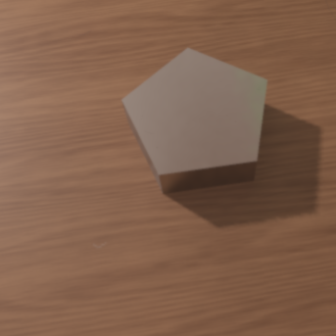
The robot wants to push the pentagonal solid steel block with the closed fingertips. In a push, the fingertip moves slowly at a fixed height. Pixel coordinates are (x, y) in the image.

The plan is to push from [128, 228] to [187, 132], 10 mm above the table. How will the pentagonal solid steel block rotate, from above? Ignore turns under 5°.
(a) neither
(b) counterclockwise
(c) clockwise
a
